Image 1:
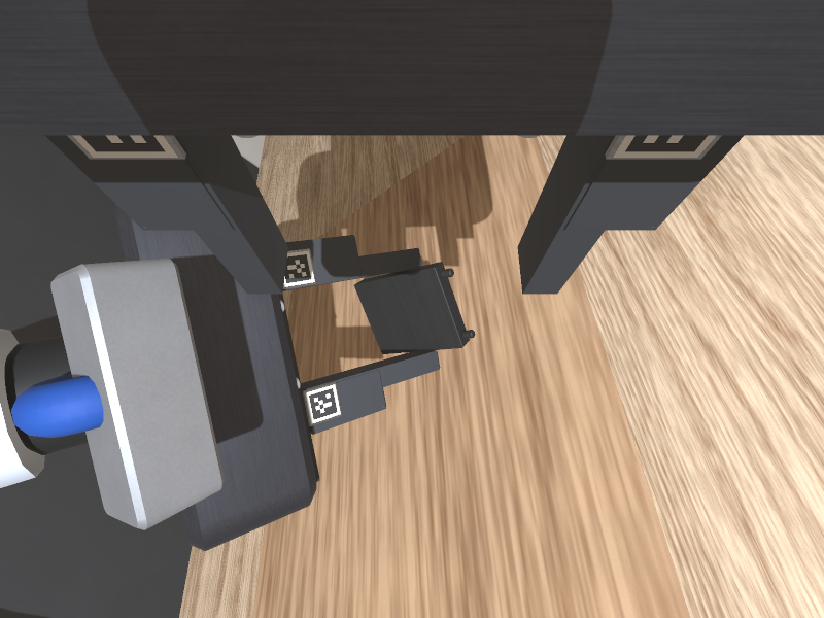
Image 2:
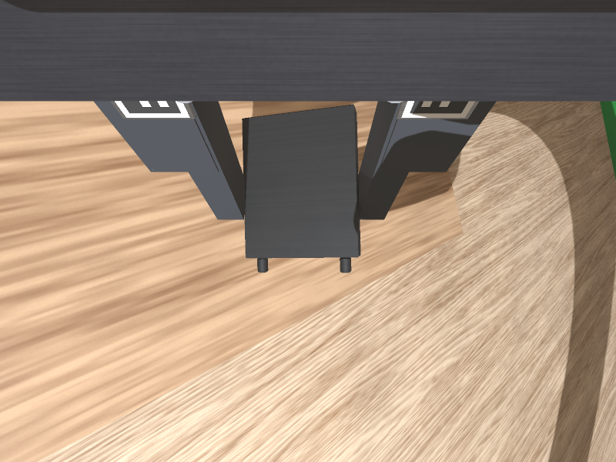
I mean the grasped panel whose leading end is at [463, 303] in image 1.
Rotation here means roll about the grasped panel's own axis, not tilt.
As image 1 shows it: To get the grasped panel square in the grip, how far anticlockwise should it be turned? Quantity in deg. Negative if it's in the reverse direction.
-15
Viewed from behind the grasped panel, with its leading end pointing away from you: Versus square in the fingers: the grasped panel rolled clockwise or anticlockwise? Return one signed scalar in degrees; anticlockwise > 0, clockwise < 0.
-15
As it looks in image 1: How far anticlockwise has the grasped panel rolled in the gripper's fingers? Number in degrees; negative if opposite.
+15
